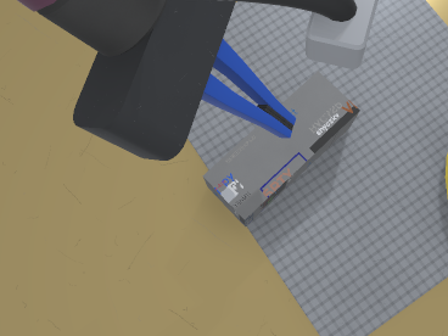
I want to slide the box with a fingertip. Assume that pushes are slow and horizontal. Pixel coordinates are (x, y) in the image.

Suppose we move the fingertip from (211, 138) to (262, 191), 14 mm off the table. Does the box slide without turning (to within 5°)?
No
